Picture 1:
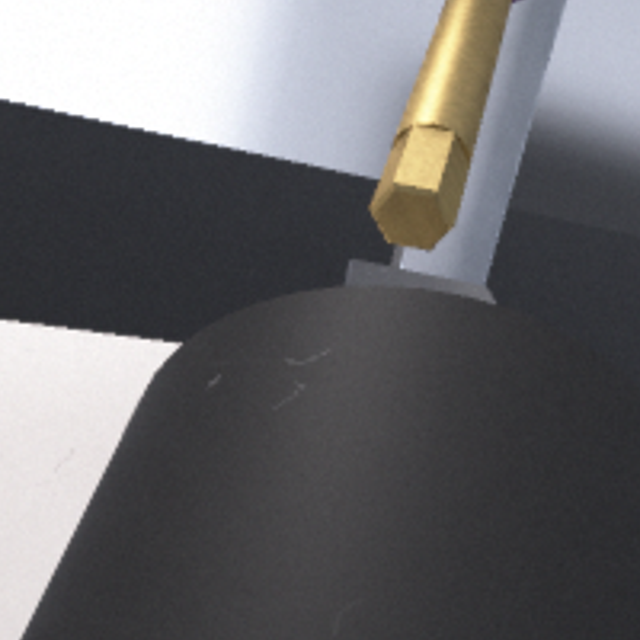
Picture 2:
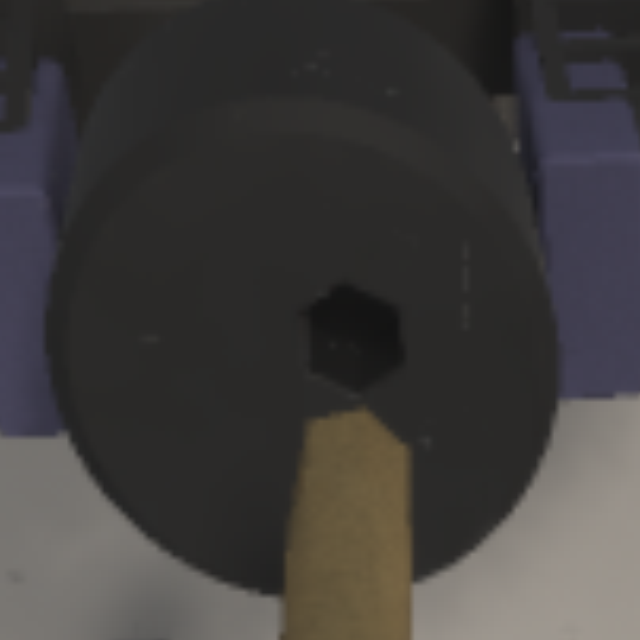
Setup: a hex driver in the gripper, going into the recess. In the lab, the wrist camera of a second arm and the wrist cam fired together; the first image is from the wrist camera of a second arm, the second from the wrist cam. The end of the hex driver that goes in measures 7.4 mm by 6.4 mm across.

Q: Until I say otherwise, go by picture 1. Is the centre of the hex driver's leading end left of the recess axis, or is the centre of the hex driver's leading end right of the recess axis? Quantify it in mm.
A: Left, 1 mm
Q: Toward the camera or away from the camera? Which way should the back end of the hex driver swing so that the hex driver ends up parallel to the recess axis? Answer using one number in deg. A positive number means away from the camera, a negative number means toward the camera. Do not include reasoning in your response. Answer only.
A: 1
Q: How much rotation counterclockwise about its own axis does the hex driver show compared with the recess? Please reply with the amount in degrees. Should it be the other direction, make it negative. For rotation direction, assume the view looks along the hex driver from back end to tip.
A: -20
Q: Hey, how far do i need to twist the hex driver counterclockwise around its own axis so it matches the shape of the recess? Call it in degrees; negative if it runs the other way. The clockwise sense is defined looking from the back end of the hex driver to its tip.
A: 20
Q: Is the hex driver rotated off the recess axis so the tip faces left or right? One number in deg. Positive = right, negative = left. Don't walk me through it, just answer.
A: -1
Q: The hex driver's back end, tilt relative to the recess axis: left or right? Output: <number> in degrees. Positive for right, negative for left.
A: 1
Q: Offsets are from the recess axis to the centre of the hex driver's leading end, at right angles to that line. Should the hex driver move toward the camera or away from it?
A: away
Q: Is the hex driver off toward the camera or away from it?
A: toward
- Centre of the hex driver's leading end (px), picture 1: [411, 220]
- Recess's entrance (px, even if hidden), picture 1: [362, 456]
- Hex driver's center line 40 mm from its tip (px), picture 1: [473, 20]
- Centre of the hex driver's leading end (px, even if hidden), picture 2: [352, 459]
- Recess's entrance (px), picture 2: [351, 341]
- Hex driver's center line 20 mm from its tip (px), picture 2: [347, 615]
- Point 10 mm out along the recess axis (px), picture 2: [353, 400]
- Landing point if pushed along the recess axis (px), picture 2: [347, 304]
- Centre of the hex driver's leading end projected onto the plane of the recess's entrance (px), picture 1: [356, 429]
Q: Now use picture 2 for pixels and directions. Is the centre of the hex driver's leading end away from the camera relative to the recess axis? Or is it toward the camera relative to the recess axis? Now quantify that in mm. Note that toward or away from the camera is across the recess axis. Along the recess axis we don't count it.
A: Toward, 3 mm
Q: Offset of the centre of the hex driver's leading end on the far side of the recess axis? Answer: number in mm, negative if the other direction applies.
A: -3
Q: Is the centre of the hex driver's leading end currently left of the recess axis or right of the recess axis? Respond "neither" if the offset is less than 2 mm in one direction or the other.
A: neither
